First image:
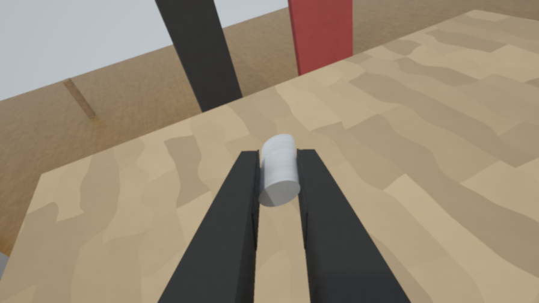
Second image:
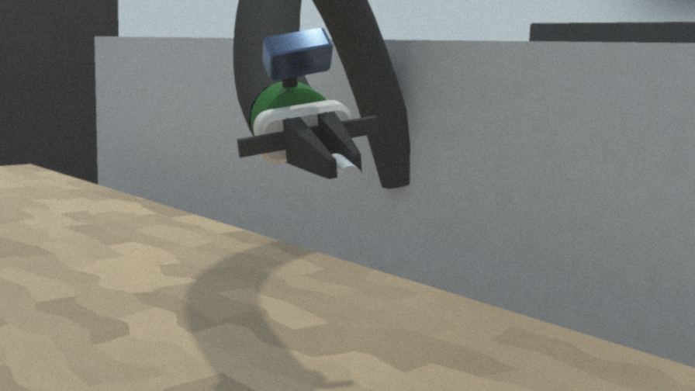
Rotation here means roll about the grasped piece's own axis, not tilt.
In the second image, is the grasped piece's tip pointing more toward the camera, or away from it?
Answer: toward
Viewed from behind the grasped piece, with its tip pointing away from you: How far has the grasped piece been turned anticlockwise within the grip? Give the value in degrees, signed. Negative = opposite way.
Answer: 30
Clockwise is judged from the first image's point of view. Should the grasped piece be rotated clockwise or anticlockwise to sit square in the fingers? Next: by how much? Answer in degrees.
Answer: clockwise, 30°
